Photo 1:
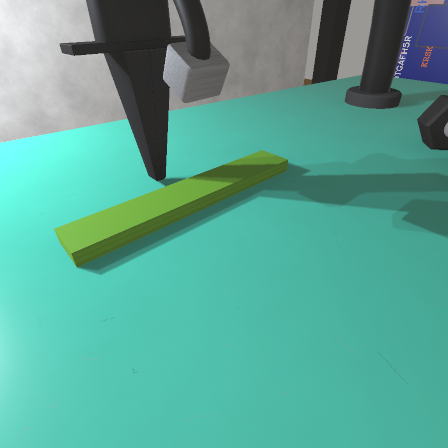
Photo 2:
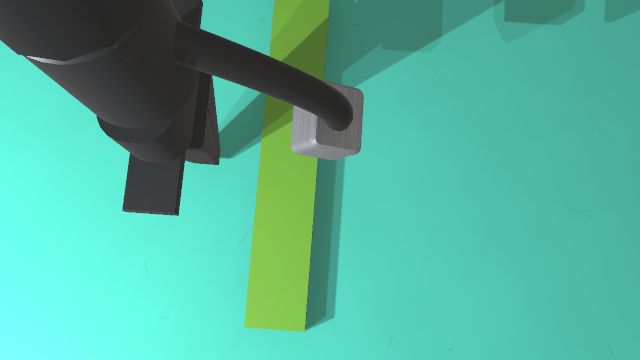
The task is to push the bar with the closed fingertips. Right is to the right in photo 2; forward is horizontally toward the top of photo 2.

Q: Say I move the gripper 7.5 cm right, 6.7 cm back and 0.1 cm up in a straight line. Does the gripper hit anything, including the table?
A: Yes.
